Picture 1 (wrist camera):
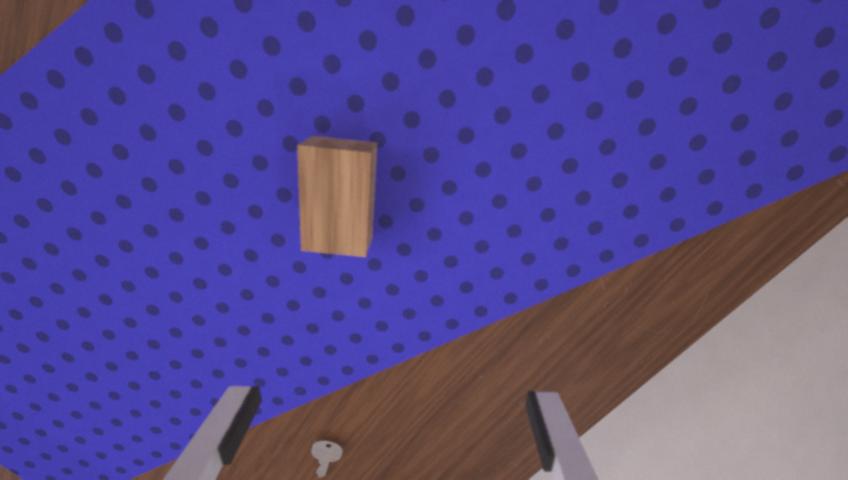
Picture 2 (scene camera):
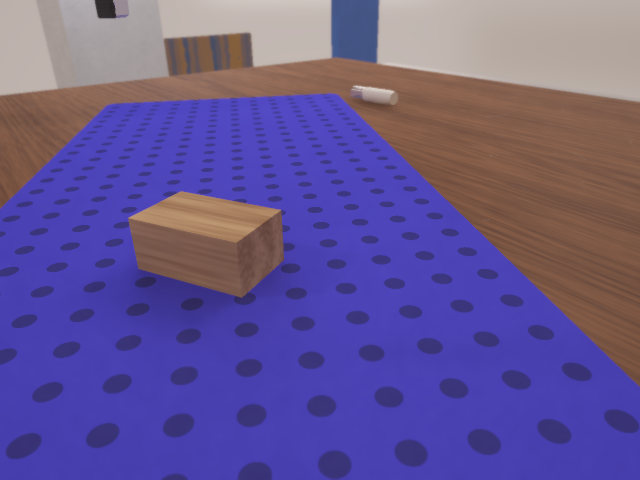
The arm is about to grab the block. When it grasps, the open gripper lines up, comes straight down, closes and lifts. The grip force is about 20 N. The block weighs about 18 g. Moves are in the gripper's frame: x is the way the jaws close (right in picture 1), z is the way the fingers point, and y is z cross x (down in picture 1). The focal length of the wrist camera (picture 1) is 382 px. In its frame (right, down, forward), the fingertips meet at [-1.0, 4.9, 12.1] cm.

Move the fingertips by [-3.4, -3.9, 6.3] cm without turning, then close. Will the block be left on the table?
Yes.

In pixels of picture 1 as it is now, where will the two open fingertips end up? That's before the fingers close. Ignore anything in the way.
[226, 208] and [423, 211]
